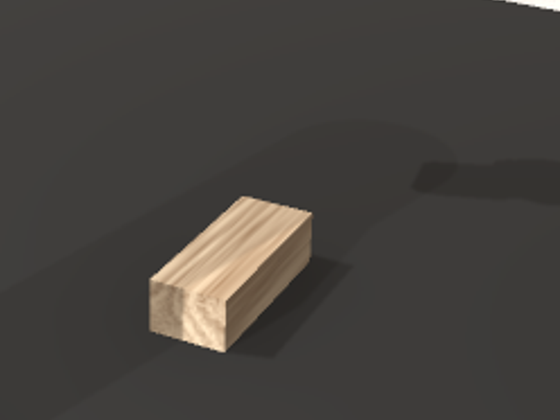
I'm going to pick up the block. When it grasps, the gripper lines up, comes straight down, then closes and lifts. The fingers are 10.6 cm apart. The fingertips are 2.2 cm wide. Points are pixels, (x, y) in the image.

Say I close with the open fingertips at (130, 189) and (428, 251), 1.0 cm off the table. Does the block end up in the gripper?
Yes.
